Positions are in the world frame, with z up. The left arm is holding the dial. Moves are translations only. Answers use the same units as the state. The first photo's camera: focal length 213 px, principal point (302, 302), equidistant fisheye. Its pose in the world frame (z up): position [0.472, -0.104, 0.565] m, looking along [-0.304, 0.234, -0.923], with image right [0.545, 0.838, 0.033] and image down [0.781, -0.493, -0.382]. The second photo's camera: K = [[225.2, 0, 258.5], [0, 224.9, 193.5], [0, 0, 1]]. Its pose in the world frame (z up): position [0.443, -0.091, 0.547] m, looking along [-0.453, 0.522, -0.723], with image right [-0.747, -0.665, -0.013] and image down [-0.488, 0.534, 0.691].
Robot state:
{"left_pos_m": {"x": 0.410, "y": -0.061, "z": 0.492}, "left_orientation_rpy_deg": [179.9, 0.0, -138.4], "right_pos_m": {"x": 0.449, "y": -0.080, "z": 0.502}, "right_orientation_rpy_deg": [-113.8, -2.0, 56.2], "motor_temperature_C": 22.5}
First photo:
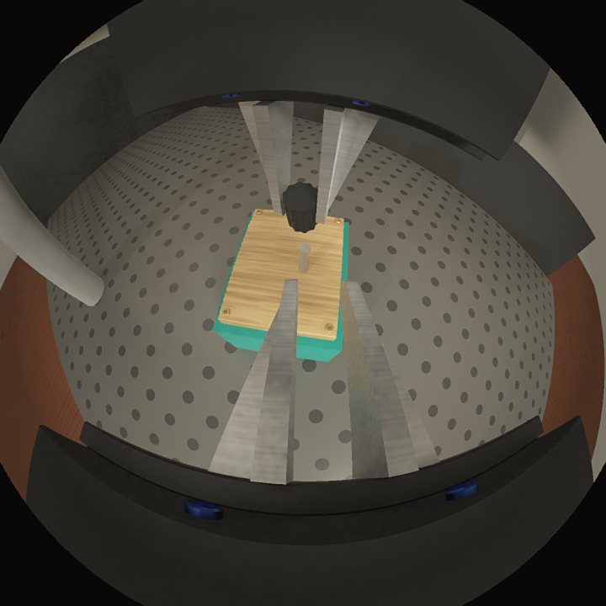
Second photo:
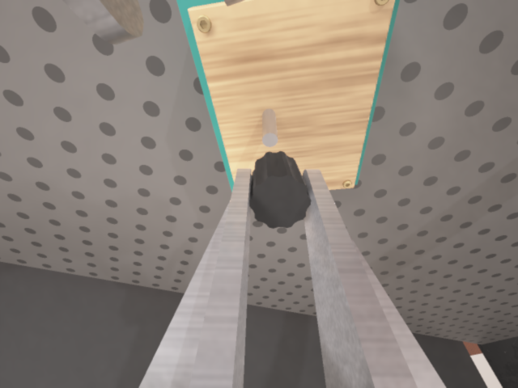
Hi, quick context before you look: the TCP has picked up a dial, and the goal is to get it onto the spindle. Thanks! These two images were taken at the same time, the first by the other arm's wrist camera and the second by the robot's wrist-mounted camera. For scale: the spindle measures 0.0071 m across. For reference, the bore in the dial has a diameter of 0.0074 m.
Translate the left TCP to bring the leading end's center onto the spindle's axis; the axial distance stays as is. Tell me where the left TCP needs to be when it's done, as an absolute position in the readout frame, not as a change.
{"x": 0.408, "y": -0.057, "z": 0.492}

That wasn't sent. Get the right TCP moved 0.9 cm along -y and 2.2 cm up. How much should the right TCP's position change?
{"x": 0.000, "y": -0.009, "z": 0.022}
